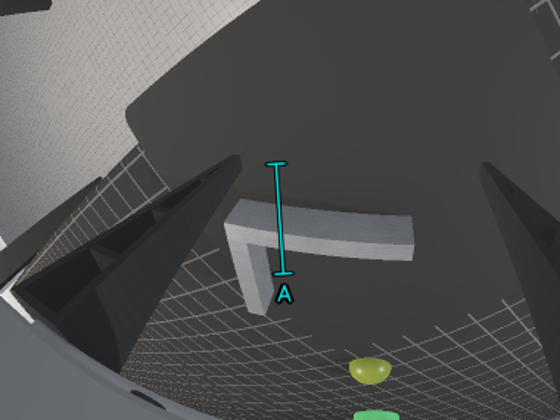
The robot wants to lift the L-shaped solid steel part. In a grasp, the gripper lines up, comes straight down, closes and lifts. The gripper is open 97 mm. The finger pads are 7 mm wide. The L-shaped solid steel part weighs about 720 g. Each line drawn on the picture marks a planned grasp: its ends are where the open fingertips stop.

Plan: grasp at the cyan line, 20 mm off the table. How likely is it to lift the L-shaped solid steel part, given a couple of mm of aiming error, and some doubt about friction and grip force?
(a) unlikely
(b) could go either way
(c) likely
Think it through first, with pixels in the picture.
Open fingertips: (283, 273) and (276, 163)
Way in: clear.
The fingers overlap it by 10 mm from their tips.
Width at the pads: 14 mm
Once gripped, the pads press on it head-on.
Weight: about 720 g
Center of mass: (288, 249), 21 mm horizontally from the middle of where it's gripped
The pads can hold that.
Answer: c
